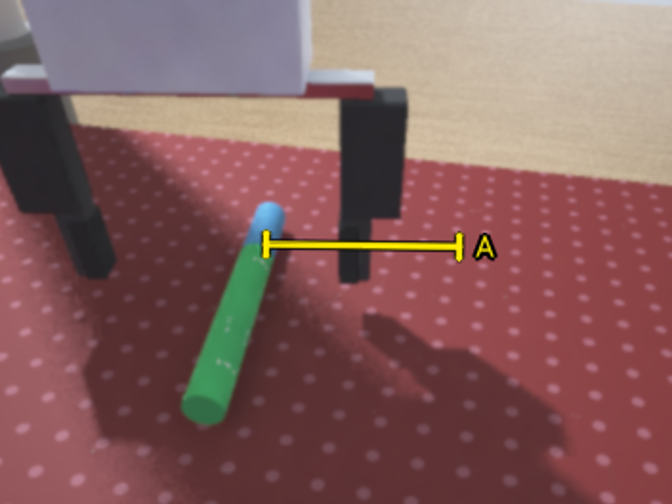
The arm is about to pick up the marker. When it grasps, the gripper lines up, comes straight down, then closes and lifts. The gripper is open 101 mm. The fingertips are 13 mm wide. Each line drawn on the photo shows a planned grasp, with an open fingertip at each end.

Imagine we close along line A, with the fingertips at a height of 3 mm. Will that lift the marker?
No
